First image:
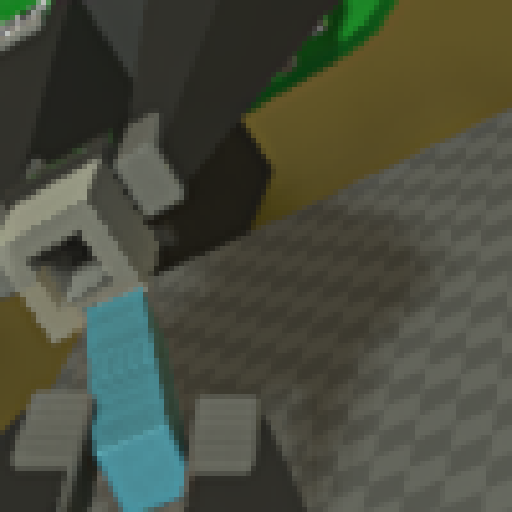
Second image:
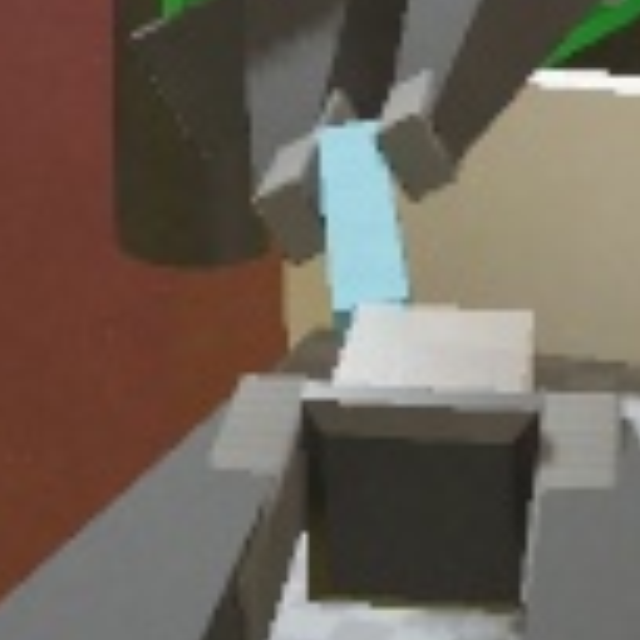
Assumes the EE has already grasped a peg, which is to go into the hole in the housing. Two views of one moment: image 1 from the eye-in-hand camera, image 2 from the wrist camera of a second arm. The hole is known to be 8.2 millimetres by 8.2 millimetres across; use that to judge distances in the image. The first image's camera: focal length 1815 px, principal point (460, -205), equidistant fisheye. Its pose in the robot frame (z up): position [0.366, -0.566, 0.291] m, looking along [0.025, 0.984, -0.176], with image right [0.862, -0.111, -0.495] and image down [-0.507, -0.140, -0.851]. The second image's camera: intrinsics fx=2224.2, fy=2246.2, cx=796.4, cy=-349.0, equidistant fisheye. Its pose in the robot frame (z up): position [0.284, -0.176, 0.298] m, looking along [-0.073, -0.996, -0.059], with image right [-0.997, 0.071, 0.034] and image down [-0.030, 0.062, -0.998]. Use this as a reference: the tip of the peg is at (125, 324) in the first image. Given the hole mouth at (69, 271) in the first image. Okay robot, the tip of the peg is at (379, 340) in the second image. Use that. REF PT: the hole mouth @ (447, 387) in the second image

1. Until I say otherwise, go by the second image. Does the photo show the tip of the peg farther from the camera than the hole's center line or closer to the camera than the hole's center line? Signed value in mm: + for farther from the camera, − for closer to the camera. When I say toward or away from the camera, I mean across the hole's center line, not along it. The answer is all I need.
+6.0

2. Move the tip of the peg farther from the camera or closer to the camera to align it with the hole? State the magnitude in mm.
closer, 6.0 mm

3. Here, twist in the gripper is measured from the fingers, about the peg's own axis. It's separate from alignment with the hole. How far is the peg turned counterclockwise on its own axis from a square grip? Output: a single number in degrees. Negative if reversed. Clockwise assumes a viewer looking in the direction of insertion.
+22

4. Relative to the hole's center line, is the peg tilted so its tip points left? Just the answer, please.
no

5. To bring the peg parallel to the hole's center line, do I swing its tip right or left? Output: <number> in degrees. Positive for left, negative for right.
+10

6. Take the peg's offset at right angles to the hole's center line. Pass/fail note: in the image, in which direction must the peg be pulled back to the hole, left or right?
Right

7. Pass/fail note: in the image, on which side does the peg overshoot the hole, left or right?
Left
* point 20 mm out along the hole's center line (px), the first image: (47, 332)
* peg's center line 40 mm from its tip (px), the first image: (141, 438)
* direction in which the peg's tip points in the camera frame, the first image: [-0.21, 0.01, 0.98]
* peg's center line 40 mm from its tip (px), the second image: (358, 183)
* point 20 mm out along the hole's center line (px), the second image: (467, 297)
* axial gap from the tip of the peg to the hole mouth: 18.4 mm
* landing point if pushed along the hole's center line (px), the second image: (353, 426)
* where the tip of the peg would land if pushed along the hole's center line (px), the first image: (140, 268)

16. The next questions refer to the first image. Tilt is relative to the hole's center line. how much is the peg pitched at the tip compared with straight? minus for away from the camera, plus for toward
-9°

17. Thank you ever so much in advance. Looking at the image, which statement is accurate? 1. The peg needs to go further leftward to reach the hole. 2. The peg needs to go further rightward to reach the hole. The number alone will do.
1

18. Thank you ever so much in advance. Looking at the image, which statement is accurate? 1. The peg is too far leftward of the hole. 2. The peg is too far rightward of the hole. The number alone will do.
2
